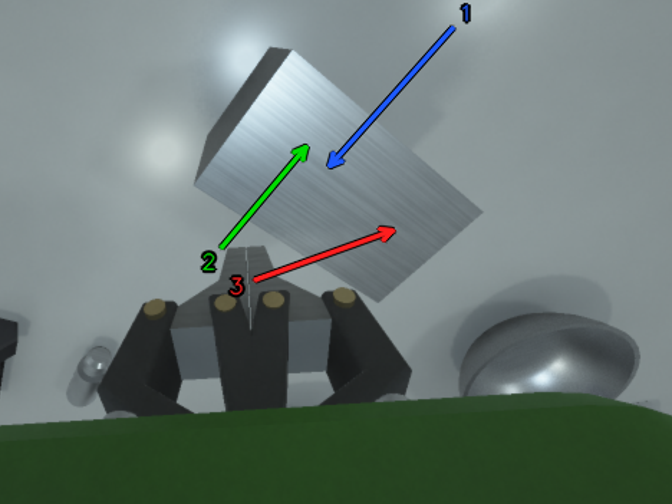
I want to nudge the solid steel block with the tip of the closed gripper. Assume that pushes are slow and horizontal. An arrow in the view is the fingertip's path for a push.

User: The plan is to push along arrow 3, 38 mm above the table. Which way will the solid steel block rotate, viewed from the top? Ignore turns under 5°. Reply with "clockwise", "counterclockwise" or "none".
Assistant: counterclockwise
